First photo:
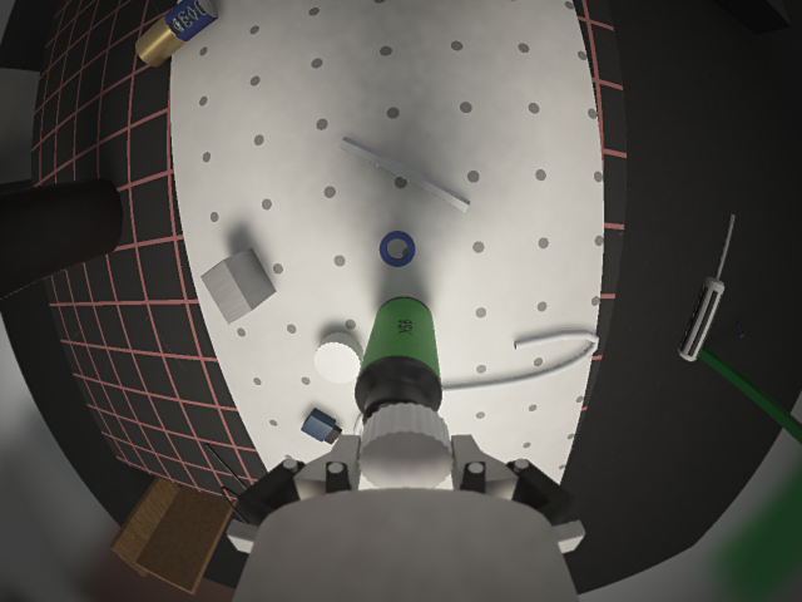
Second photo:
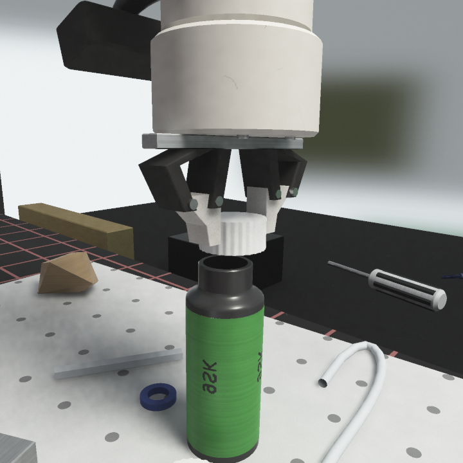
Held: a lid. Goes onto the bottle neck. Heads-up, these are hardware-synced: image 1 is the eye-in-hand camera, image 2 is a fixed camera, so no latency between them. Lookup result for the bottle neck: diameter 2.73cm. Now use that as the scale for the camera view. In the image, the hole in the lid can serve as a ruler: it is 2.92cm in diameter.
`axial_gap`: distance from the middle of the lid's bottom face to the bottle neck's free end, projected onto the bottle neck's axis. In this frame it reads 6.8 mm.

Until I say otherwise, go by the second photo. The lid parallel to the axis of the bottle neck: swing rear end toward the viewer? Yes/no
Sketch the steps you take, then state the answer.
Leading end at (232, 247)
10 mm back along its center line: (232, 227)
If it were straight, that would be at (232, 228)
The difference has a component of 0.2 px away from the viewer
At about 0.46 px/mm, that's 0.2 / 0.46 = 0.4 mm
Its rear end leans asin(0.4 / 10) = 2° that way, so its leading end points toward the viewer
Final answer: yes
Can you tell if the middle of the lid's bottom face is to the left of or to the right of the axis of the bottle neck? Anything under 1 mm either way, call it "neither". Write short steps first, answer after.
Leading end at (232, 247), bottle neck at (225, 262)
Gap along the axis ≈ 6.8 mm
Pushed straight on, it lands at (232, 260)
Its miss has a component of 6.7 px to the right
Scale that way ≈ 2.0 px/mm
Offset = 6.7 / 2.0 = 3.4 mm
Final answer: right
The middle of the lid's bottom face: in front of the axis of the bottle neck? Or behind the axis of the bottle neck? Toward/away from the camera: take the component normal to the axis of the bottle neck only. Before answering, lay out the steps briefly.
The second photo: leading end at (232, 247), bottle neck at (225, 262)
The first photo: leading end at (405, 436), bottle neck at (395, 423)
Let g be the gap along the axis, d the offset away from the second photo's camera, and s the offset to the right in the second photo
s ≈ 3.3 mm
In the second photo it looks 7.3 mm out along the axis: 0.95 g + 0.31 d = 7.3
In the first photo it looks 4.8 mm out along the axis: 0.67 g - 0.55 d + 0.51 s = 4.8
Solving: g = 6.8 mm, d = 2.6 mm
Final answer: behind
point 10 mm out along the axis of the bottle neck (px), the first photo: (394, 441)
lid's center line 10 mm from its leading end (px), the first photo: (405, 454)
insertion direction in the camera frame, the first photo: [0.03, -0.33, 0.94]
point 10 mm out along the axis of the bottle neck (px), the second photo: (225, 242)
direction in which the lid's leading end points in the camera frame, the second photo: [-0.01, 0.98, 0.19]
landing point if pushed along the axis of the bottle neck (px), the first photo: (406, 425)
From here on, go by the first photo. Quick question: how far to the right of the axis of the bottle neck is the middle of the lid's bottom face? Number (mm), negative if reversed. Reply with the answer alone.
4.1
